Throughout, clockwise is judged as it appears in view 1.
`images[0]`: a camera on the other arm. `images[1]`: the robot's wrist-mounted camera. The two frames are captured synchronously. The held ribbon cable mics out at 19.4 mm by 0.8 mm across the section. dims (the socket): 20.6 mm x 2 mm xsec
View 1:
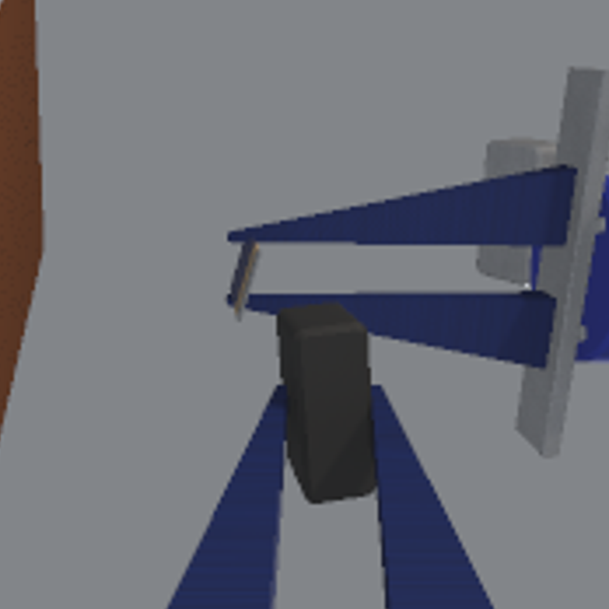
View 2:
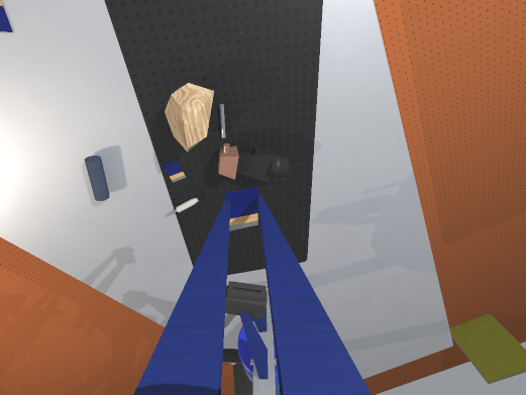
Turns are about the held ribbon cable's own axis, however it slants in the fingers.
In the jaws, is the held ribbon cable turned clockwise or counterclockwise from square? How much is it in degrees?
14.2 degrees clockwise

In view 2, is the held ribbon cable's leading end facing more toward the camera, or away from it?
away
